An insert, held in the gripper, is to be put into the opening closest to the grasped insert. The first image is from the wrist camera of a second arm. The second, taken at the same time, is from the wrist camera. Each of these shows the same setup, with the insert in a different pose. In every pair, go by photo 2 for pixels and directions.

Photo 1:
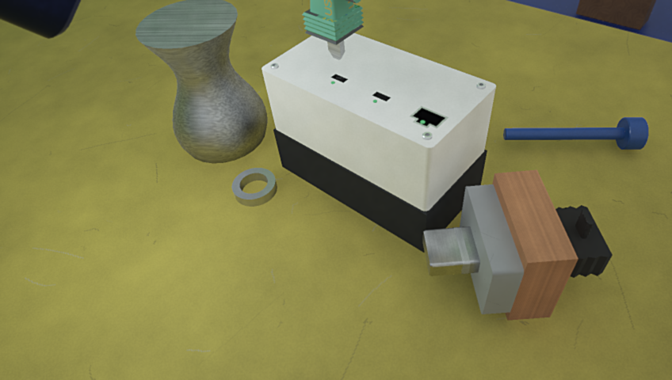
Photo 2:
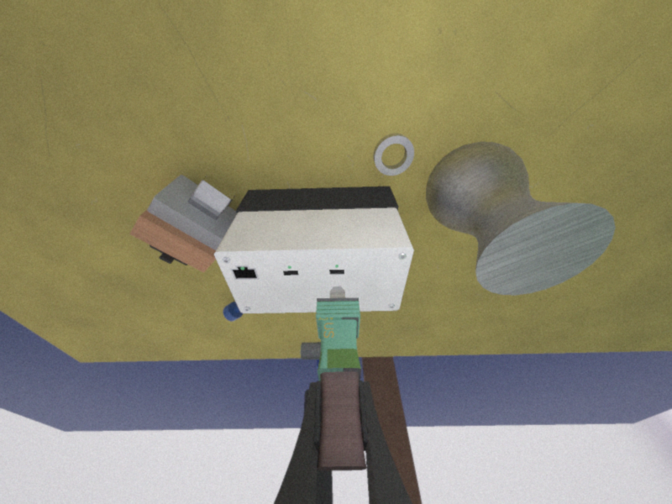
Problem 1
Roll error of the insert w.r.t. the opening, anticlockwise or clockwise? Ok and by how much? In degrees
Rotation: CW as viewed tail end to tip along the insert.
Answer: 0°
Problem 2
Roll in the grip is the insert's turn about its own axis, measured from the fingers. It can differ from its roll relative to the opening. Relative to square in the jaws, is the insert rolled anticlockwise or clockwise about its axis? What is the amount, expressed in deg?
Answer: 0°
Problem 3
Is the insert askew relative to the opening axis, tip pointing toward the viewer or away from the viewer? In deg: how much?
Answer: 0°
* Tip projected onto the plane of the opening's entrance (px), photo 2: (337, 271)

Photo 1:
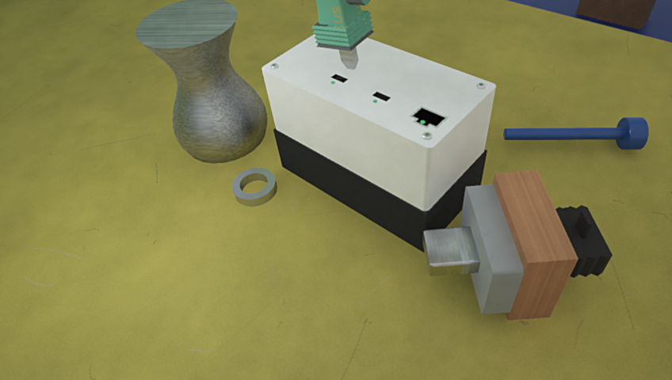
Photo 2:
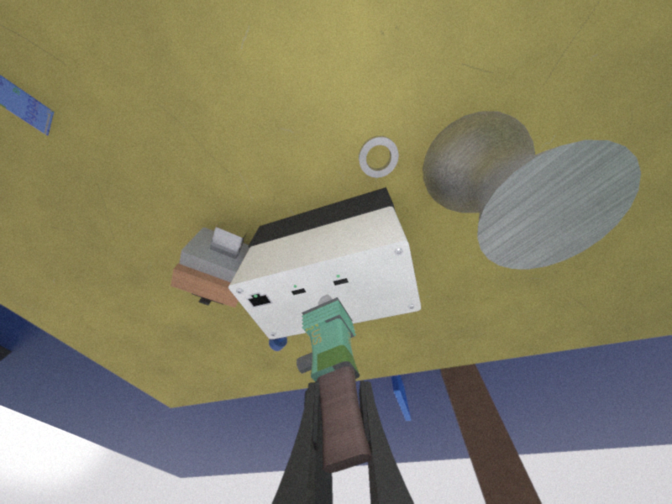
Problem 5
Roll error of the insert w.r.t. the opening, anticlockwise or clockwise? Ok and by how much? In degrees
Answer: Anticlockwise, 6°
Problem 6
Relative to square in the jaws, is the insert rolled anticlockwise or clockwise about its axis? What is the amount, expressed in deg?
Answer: Anticlockwise, 23°
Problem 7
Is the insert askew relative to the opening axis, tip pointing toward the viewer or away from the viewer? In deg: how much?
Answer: Away, 3°
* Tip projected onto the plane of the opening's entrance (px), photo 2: (325, 284)
